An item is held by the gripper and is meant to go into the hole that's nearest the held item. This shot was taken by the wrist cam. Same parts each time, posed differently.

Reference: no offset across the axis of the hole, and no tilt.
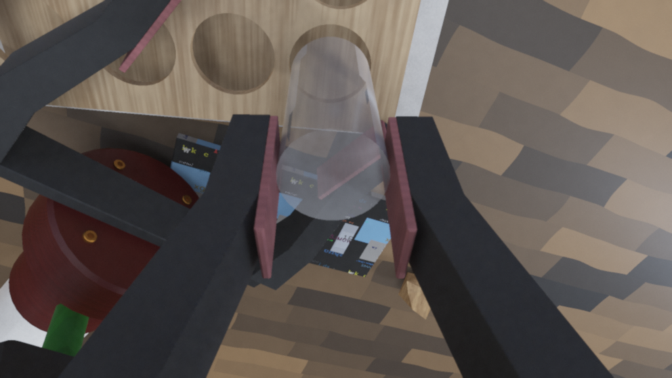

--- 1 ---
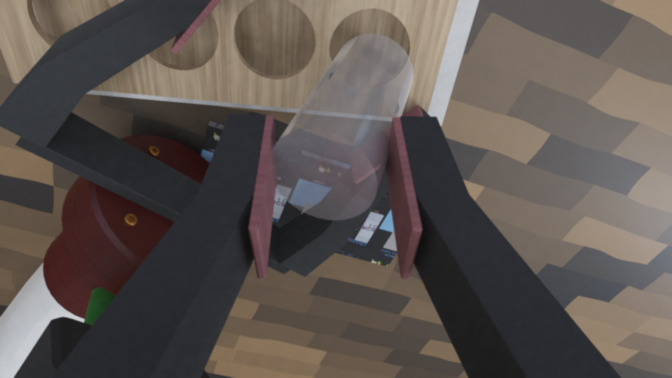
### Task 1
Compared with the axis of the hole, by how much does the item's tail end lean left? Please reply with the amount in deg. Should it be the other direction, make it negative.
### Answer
17
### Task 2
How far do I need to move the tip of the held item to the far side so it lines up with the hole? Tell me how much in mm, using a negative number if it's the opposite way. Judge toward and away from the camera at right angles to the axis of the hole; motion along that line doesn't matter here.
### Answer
-2.0
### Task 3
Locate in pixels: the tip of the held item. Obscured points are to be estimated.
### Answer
(373, 72)
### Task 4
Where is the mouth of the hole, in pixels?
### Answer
(369, 50)
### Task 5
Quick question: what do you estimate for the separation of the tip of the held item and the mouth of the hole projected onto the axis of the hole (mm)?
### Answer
15.3 mm

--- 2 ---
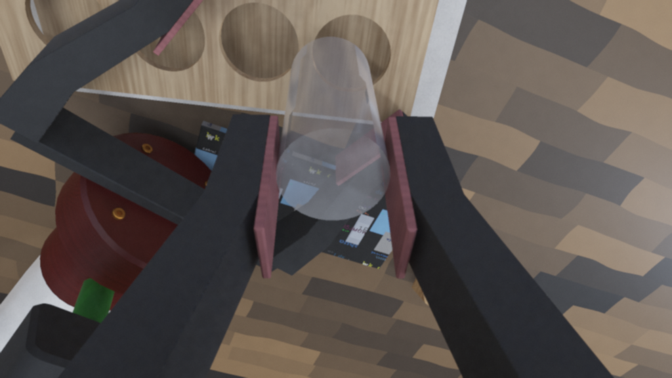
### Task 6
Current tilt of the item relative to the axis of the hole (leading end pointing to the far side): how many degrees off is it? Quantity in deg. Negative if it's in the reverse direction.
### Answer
0
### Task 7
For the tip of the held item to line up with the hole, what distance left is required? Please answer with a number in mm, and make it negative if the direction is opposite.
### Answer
-7.3
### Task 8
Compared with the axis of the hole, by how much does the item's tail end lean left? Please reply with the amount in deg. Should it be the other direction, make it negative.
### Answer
-3
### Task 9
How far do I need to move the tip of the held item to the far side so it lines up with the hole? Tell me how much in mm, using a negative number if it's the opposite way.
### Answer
-1.0
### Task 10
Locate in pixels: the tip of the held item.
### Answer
(330, 74)
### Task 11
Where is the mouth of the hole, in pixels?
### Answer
(351, 55)
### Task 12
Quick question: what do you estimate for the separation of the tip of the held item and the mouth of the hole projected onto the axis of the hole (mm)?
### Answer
16.5 mm

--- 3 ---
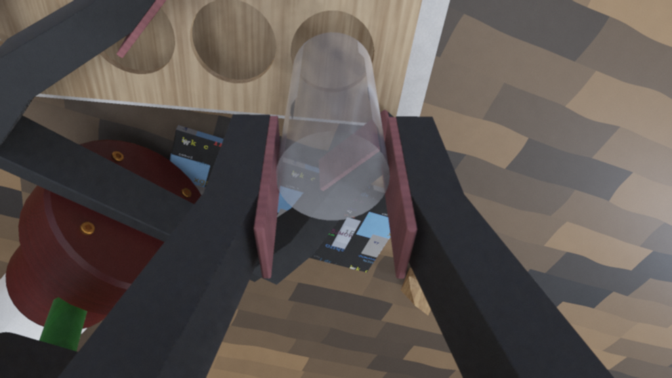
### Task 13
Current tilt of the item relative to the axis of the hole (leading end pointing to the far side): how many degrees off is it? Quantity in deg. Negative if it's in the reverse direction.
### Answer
-2
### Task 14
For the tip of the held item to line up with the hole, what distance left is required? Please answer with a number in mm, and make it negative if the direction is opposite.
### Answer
-0.2
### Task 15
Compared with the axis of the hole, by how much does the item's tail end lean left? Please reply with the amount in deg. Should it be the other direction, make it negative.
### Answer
1
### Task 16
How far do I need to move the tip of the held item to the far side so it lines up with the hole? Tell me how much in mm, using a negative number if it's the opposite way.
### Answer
-3.0
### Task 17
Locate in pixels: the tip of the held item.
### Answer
(332, 70)
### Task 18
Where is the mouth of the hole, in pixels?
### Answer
(332, 53)
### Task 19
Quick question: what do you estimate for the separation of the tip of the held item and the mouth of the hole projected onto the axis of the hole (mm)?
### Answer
7.5 mm

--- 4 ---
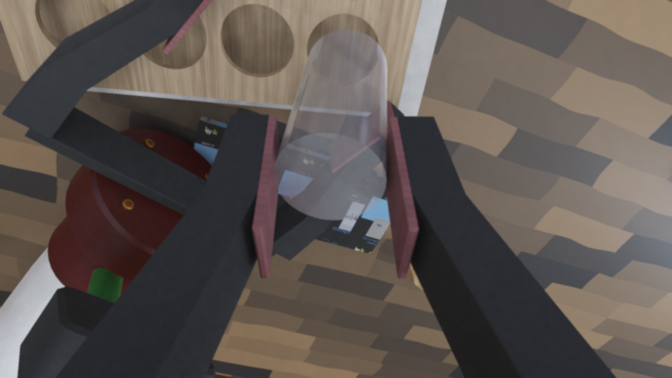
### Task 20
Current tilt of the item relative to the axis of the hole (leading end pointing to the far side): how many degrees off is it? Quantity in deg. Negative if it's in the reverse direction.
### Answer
-3
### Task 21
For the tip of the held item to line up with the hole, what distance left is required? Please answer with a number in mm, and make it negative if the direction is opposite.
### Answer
0.9
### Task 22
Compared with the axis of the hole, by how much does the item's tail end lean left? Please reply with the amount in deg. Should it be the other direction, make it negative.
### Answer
7
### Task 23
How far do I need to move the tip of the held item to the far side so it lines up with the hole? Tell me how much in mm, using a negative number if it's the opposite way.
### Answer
5.8
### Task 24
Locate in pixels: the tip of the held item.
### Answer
(347, 67)
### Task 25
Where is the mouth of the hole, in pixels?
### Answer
(343, 51)
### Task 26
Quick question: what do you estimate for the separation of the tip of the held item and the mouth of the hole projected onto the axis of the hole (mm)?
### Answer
30.8 mm

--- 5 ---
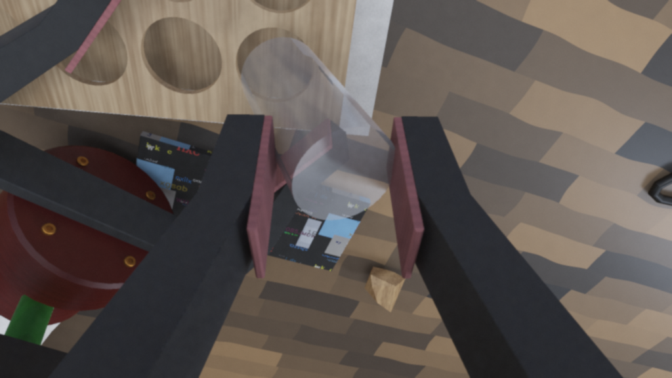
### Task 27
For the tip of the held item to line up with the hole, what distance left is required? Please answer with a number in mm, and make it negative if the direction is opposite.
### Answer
2.6
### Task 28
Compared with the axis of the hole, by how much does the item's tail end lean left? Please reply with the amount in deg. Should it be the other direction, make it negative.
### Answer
-19
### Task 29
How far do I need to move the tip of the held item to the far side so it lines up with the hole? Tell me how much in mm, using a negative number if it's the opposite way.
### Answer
5.3
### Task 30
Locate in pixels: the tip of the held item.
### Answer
(280, 76)
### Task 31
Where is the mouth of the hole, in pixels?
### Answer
(274, 66)
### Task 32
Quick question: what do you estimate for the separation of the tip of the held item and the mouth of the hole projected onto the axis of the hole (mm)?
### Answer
18.9 mm

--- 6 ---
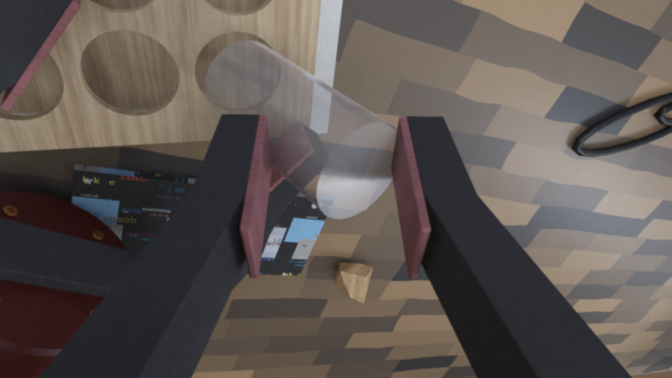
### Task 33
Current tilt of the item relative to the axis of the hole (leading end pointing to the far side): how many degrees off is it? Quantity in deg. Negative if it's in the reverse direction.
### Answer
-5
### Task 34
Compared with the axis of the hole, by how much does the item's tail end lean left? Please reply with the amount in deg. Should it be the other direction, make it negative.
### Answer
-21
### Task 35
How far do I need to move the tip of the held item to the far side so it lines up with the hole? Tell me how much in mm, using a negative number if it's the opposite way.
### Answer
2.5
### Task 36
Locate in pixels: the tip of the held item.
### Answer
(242, 81)
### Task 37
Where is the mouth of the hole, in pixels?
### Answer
(238, 74)
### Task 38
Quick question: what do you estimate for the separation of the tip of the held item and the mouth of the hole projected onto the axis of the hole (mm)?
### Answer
11.6 mm

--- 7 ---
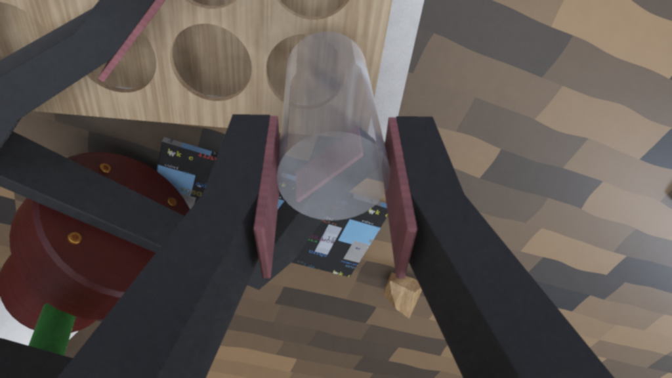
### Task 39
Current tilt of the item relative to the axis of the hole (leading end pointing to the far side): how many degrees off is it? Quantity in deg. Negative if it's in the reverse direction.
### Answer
-2
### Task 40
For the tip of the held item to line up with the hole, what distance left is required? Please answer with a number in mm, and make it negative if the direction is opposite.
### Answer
7.6
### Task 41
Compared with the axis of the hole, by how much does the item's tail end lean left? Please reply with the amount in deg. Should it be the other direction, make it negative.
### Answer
-2
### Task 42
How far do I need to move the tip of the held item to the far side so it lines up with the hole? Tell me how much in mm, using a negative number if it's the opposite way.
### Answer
7.0
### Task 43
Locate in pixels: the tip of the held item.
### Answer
(326, 69)
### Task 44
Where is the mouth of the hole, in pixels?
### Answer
(305, 73)
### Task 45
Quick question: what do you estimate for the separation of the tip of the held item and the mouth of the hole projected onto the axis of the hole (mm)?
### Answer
12.0 mm
